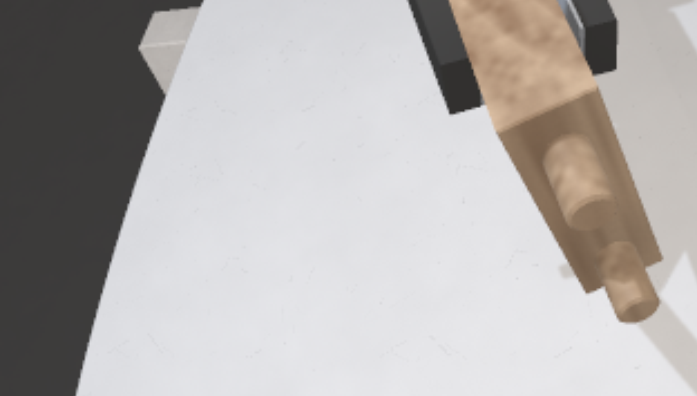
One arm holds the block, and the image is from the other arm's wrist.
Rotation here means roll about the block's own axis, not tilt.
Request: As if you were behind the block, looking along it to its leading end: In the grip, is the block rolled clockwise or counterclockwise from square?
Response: clockwise
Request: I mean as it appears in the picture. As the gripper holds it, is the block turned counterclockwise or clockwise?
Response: counterclockwise
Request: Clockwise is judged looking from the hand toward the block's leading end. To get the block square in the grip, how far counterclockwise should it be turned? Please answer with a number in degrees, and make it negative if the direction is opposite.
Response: 13
